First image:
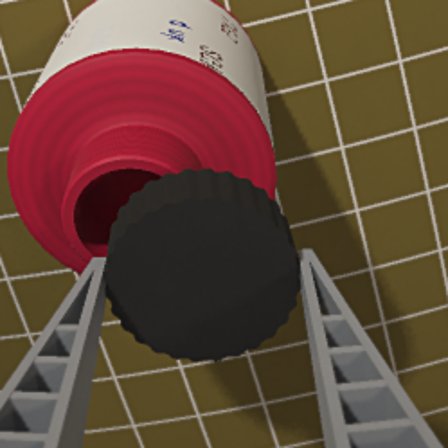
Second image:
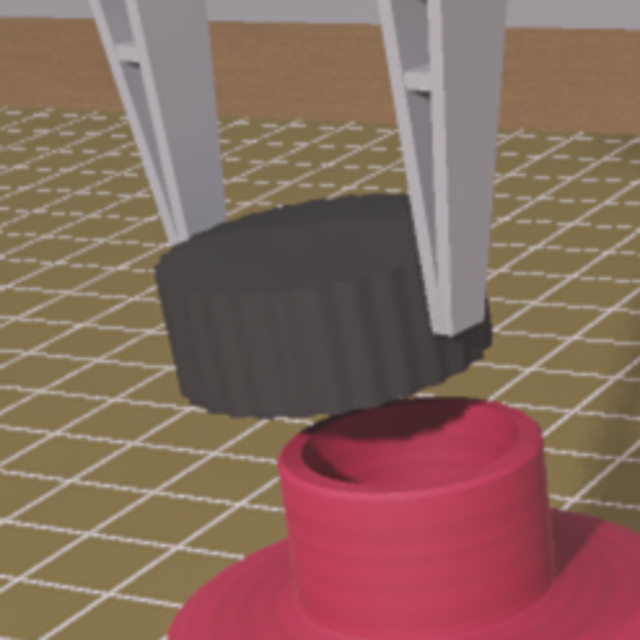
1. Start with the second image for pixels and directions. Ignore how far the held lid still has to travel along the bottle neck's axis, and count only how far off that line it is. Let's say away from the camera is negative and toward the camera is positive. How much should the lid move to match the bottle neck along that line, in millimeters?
+12 mm
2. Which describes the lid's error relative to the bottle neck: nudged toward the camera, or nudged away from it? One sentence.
It's nudged away from the camera.
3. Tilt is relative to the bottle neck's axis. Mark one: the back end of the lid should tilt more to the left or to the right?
right
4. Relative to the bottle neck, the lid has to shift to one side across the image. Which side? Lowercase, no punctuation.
right
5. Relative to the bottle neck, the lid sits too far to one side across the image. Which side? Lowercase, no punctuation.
left
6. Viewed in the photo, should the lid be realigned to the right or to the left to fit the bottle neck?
Right
